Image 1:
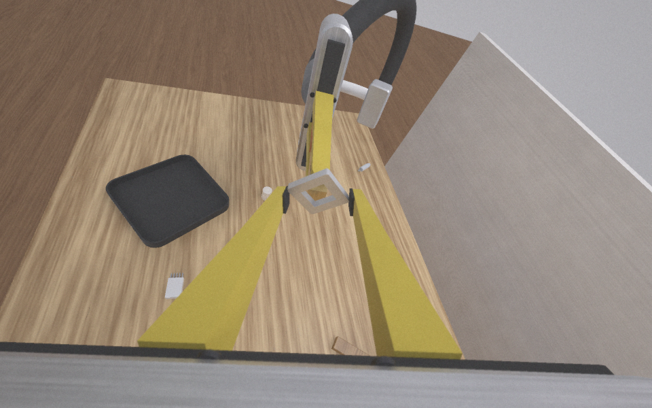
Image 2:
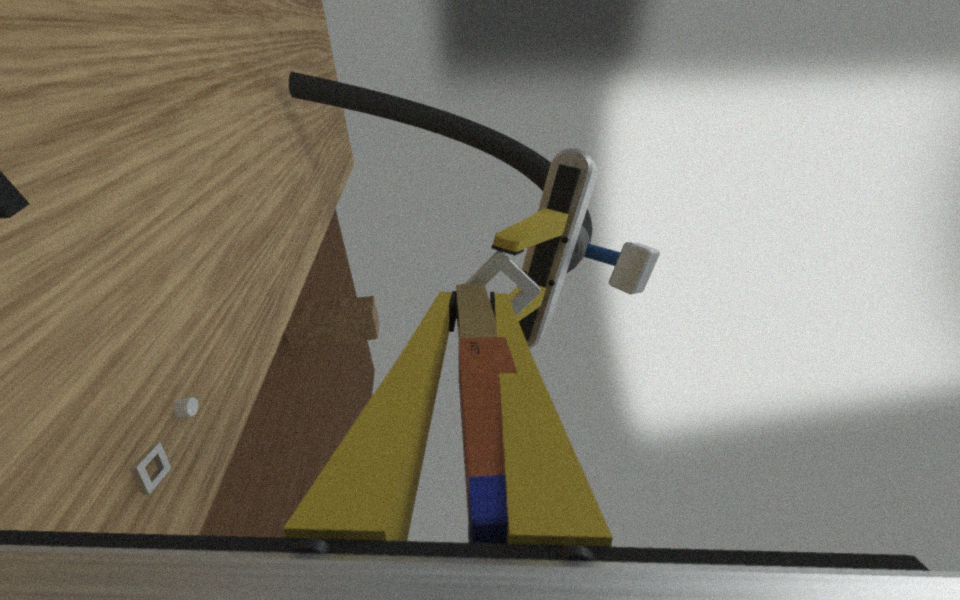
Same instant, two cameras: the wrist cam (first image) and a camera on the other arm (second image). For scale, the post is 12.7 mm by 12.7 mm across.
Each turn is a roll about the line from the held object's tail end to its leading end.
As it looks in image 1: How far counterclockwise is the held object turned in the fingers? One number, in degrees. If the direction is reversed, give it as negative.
31
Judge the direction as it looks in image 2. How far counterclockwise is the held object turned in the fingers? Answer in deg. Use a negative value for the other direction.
-31
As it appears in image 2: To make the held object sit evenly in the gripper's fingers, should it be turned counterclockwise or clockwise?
Counterclockwise
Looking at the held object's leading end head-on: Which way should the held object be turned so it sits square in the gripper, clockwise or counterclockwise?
Counterclockwise
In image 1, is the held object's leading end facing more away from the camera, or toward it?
Away
